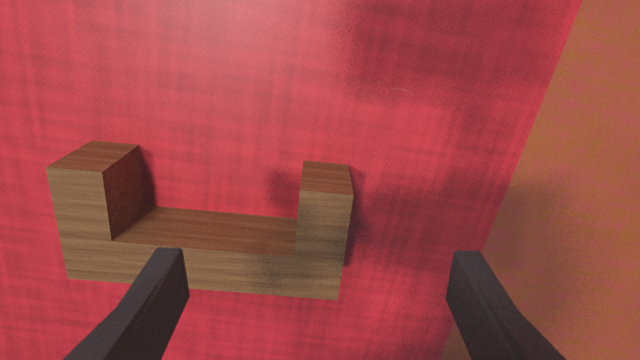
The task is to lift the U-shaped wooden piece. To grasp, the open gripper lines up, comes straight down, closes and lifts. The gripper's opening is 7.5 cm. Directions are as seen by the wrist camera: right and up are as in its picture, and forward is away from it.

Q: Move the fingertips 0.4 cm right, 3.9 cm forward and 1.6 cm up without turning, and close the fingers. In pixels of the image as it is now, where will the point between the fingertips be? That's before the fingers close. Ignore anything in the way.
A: (328, 209)

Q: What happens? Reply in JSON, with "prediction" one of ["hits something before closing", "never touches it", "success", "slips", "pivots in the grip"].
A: {"prediction": "never touches it"}

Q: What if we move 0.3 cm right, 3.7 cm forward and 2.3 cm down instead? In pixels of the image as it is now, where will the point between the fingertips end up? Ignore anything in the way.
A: (325, 311)
